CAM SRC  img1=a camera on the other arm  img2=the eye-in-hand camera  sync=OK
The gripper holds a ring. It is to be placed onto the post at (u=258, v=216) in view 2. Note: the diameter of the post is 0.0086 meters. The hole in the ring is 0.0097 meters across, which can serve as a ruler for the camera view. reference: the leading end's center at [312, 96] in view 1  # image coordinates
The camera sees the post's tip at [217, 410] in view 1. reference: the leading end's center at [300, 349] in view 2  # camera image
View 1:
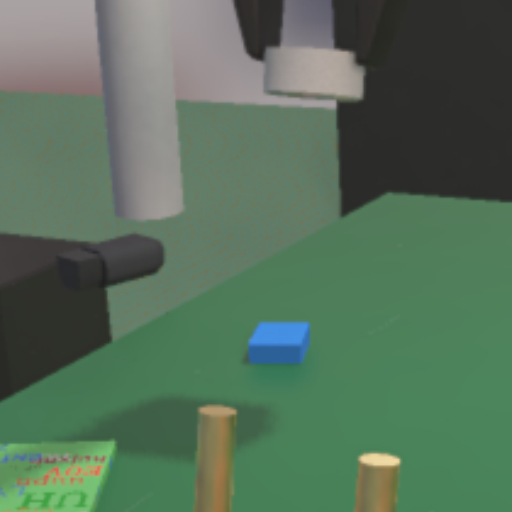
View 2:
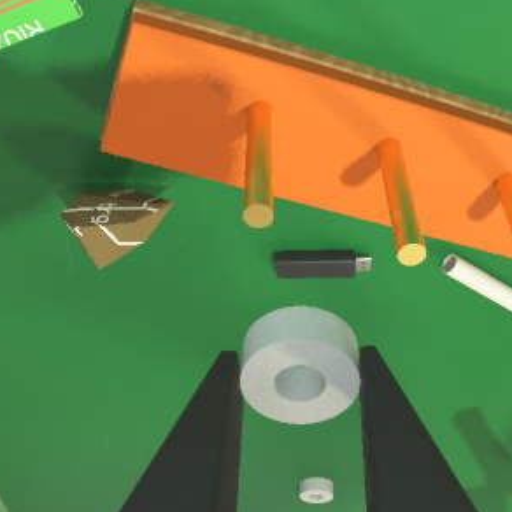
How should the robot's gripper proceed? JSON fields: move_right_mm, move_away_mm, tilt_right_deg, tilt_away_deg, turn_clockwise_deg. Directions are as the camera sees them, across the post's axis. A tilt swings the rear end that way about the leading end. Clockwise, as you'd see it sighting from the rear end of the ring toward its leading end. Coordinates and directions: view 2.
{"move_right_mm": -9.3, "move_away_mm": 21.9, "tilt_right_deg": 2, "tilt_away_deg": 5, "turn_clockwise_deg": 0}

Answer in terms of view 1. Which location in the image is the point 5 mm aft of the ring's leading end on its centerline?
[314, 73]

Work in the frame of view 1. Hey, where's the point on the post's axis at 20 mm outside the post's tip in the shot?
[221, 324]

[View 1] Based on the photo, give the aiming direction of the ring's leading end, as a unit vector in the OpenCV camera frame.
[-0.07, 0.98, 0.16]

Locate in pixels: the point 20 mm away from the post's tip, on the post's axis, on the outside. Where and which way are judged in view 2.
[257, 263]

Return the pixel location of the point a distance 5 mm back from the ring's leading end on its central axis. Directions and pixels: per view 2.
[300, 366]

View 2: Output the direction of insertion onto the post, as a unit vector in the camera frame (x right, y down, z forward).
[-0.02, -0.59, 0.81]

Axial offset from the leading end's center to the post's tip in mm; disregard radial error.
70.4 mm

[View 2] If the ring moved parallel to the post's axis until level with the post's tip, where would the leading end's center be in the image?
[292, 150]

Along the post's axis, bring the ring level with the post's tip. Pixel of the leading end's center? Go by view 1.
[293, 397]

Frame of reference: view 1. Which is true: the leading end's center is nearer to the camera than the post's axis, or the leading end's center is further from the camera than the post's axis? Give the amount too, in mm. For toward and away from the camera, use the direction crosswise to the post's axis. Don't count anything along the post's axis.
further, 16.3 mm

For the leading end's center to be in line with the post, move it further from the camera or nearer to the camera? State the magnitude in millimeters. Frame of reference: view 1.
nearer, 16.3 mm

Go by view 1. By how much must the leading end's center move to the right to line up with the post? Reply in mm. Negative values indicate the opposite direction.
-17.4

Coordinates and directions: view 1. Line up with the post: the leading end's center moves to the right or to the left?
left
